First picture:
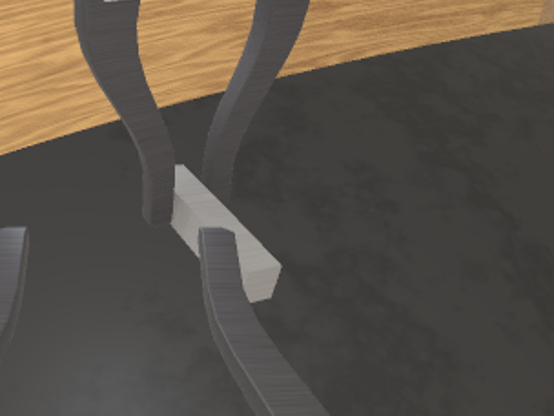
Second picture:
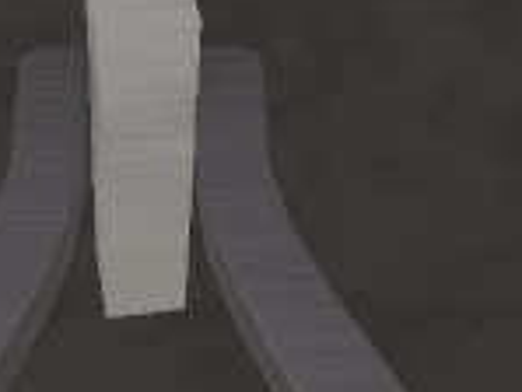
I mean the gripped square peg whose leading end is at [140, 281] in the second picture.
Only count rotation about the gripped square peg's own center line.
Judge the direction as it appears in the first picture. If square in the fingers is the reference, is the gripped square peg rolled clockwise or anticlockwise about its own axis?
Clockwise
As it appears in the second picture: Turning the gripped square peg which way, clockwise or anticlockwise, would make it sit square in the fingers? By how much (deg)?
8° clockwise
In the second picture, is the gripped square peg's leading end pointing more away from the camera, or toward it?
Away
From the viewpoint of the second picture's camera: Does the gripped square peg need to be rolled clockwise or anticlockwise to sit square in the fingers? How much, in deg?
8° clockwise
